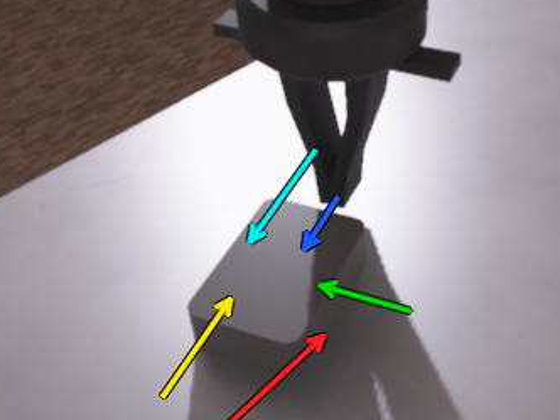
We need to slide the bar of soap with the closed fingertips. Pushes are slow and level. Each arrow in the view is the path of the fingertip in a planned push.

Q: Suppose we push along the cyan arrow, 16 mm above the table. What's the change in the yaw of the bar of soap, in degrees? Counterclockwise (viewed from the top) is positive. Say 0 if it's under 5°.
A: 20
